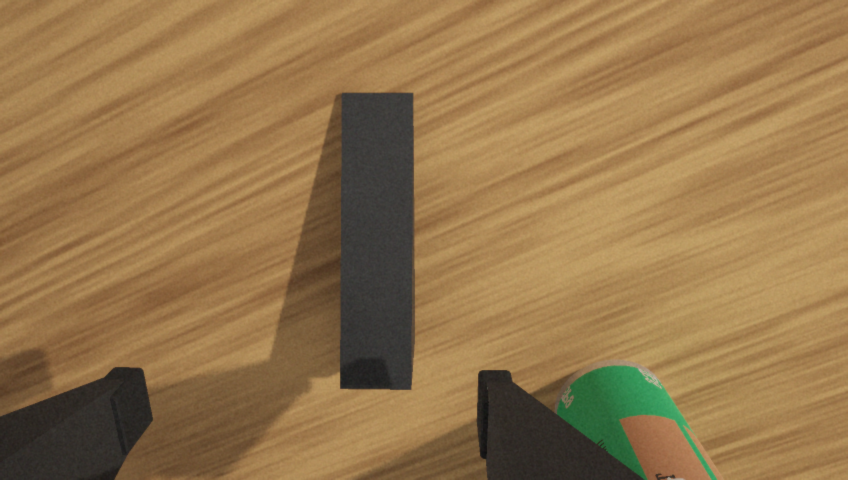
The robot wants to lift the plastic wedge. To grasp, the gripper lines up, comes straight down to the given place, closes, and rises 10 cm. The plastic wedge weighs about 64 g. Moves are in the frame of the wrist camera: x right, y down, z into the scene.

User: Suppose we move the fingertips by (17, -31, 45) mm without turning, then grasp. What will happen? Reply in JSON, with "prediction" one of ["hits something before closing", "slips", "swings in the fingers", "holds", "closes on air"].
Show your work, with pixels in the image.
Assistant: Open fingertips: (246, 286) and (510, 287)
Their height above the table: 27 mm
Way in: clear.
The fingers overlap it by 5 mm from their tips.
Width at the pads: 27 mm
Once gripped, the pads press on it head-on.
Weight: about 64 g
Center of mass: (379, 271), 4 mm horizontally from the middle of where it's gripped
The pads can hold that.
Answer: {"prediction": "holds"}

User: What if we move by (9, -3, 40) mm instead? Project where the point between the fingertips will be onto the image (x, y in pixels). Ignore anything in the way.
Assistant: (356, 360)

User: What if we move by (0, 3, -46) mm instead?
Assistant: (274, 460)

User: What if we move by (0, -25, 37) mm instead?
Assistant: (331, 303)

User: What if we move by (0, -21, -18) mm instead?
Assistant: (300, 341)

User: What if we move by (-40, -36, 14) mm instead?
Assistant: (203, 279)

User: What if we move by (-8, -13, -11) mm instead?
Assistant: (278, 362)

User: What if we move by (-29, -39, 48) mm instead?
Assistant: (263, 267)
